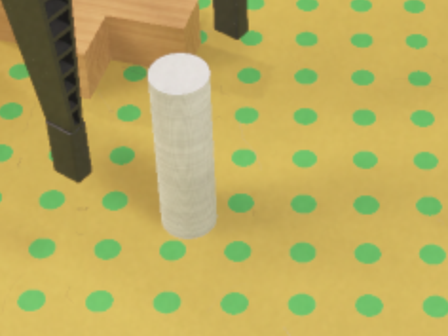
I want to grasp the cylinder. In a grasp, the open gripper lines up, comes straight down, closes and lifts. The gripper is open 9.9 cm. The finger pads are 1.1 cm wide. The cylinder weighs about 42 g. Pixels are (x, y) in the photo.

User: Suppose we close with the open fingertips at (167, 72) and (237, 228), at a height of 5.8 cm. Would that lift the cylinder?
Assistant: Yes
